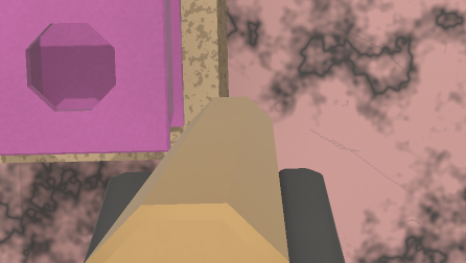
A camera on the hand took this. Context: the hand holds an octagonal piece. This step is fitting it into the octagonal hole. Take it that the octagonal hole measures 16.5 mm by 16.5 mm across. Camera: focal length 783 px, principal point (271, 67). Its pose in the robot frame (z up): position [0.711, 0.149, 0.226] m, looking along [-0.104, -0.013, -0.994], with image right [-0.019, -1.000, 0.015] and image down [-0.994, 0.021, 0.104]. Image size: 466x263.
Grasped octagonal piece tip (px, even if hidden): (232, 136)
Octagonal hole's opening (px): (70, 67)
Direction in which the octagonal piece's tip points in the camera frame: [-0.01, -0.05, 1.00]
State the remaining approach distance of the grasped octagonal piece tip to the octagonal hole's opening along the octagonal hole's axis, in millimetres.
Can't tell exactly when looking along the axis: about 0 to 11 mm. A side view would settle it.
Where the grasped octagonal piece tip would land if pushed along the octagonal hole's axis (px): (232, 134)
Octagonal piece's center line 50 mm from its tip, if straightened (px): (217, 215)
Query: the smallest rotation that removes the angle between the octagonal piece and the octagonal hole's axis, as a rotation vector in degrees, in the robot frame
[0, -3, 0]
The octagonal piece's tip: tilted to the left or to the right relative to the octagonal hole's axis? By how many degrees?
0°
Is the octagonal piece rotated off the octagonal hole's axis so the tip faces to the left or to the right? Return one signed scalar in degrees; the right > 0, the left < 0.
0
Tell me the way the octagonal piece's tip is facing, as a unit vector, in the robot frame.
[-0.05, 0.00, -1.00]
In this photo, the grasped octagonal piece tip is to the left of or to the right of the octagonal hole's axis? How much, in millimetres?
Right, 30.0 mm
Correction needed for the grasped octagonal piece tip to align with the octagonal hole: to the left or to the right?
Left
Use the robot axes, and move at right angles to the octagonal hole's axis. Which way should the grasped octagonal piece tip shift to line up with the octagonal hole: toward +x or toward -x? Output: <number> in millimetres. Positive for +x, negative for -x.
13.3
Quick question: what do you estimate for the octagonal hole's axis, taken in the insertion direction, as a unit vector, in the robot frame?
[0.00, 0.00, -1.00]
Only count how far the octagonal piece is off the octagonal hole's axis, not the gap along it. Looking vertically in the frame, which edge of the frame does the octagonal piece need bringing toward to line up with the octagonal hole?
The top edge
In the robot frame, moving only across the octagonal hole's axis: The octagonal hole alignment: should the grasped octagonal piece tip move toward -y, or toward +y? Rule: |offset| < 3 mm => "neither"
+y
